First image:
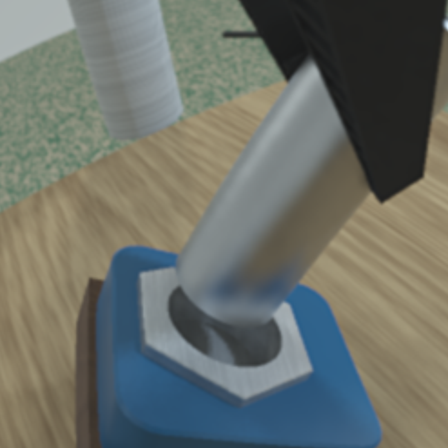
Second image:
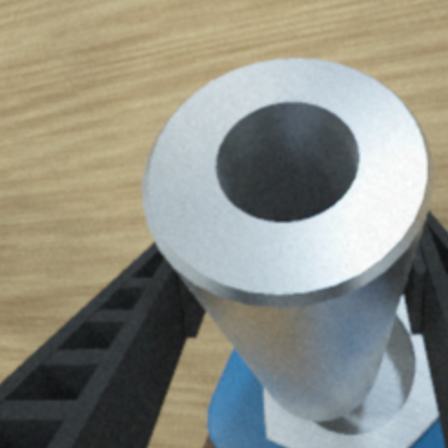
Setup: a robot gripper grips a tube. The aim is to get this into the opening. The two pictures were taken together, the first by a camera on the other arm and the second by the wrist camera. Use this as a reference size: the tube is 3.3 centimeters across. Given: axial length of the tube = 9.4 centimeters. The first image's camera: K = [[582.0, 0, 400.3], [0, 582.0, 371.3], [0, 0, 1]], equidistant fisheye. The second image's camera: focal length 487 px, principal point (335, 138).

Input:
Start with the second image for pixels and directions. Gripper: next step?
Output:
Swing the tube's tail end 6 deg left, pivoting on its tip. Move the tube 7.6 mm right. Then slide it straight in.
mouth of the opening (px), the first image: (226, 320)
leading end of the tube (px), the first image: (226, 283)
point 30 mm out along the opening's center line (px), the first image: (270, 239)
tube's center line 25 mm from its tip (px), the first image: (270, 220)
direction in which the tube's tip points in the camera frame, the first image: [-0.62, 0.59, 0.52]
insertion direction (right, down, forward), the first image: [-0.54, 0.67, 0.51]
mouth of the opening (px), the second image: (350, 359)
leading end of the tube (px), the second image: (319, 350)
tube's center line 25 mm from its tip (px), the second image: (315, 325)
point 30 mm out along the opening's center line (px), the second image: (338, 334)
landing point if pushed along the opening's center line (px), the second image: (323, 356)
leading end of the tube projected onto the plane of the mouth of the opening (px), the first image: (217, 302)
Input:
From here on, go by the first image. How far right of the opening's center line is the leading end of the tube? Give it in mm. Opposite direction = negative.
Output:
-4.9
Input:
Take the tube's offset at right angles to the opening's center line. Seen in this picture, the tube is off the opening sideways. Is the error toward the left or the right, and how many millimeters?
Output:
Toward the left, 4.9 mm
